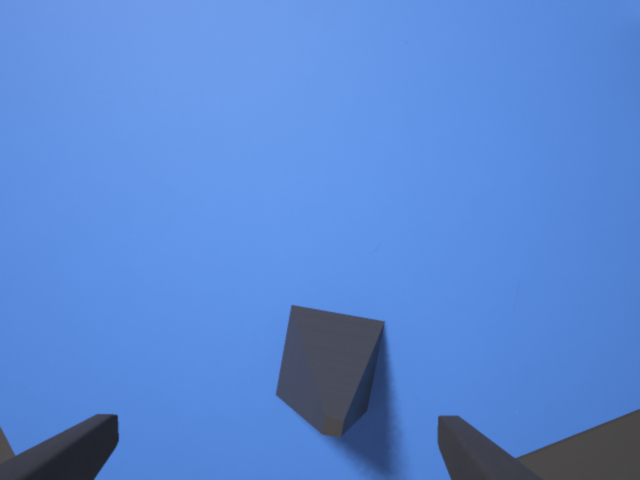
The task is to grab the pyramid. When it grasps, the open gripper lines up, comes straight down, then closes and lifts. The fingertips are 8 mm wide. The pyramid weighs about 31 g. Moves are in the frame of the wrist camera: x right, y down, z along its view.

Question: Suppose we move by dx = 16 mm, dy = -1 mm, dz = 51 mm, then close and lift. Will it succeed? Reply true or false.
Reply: false

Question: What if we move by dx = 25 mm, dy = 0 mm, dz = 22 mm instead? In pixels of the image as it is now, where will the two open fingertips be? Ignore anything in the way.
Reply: (246, 391) and (503, 392)

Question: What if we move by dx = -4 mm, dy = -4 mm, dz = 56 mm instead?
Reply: (182, 345) and (380, 346)

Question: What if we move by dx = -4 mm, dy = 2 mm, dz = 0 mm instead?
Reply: (98, 435) and (417, 436)
